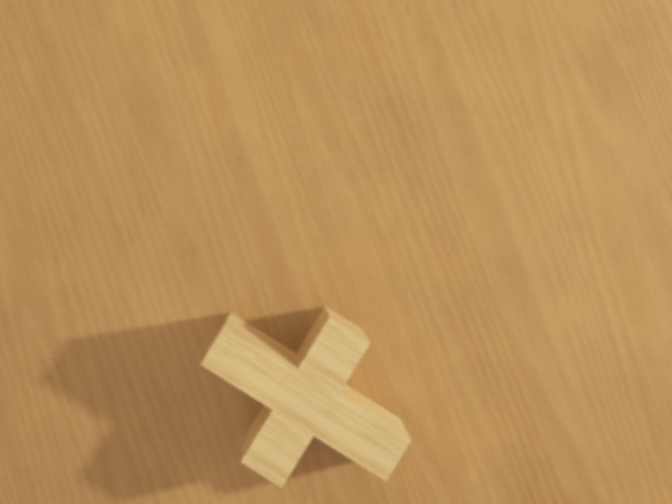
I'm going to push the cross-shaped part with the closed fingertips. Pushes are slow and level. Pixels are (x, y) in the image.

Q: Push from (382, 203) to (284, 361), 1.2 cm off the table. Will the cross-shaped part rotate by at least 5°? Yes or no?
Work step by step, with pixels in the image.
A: In the image, it goes mostly down.
The center of mass is at (304, 392).
The push's line passes left of the center of mass.
Pushing down, left of the center of mass, turns it counterclockwise.
Answer: Yes
